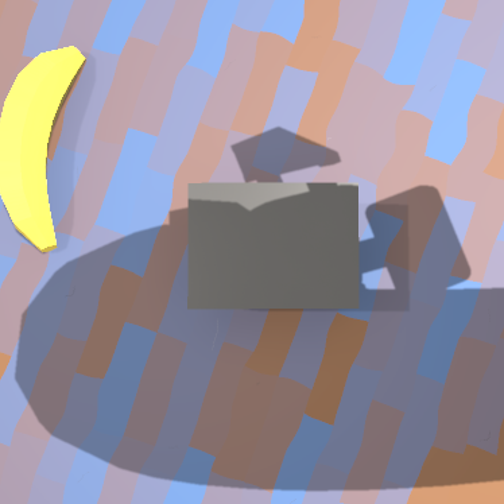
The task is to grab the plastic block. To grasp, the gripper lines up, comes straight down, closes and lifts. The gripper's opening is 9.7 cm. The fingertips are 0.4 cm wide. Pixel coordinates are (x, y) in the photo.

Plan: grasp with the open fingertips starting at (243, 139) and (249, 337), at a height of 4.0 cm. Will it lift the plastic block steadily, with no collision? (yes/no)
yes
